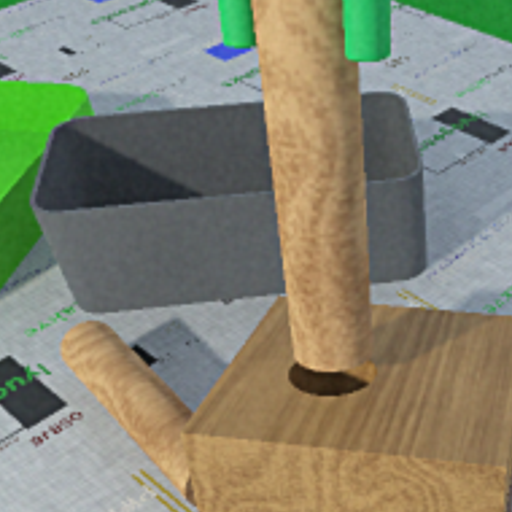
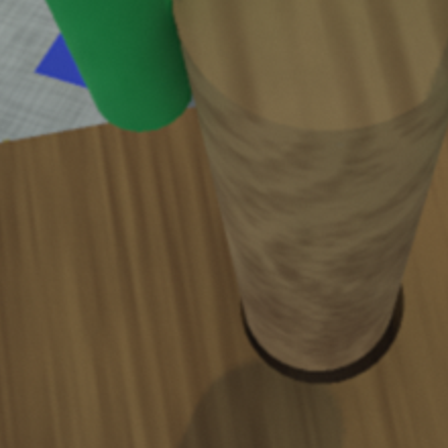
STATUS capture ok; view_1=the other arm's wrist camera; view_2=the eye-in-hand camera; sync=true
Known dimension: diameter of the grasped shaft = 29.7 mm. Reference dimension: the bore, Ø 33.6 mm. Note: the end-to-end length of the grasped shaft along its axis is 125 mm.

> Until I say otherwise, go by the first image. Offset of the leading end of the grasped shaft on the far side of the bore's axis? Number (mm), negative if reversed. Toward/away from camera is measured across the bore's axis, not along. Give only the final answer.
+0.4
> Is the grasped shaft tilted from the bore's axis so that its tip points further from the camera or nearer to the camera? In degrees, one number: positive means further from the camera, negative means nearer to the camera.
0
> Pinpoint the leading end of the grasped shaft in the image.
(333, 351)
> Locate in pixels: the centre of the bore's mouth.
(332, 372)
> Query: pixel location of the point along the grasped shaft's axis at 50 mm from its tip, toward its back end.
(322, 220)
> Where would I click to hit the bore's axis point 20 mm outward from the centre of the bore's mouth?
(328, 325)
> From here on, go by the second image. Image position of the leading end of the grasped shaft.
(318, 294)
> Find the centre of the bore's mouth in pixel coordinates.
(322, 301)
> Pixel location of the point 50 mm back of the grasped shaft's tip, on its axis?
(321, 219)
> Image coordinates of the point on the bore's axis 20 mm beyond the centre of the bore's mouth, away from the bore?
(323, 276)
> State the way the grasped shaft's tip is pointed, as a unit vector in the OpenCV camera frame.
[-0.08, 0.38, 0.92]
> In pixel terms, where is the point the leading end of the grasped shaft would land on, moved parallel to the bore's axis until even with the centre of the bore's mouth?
(318, 305)
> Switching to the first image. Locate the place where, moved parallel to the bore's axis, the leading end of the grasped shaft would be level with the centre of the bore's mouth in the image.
(335, 372)
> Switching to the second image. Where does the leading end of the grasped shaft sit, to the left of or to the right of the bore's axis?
left
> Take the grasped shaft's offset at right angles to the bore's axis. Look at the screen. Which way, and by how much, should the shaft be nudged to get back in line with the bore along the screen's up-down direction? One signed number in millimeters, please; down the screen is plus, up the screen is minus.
-0.8 mm
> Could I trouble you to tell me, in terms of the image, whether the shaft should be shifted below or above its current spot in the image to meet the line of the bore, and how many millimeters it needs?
Above, 0.8 mm
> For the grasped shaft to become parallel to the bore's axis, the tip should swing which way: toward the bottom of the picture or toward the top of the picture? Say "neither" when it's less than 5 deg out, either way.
neither
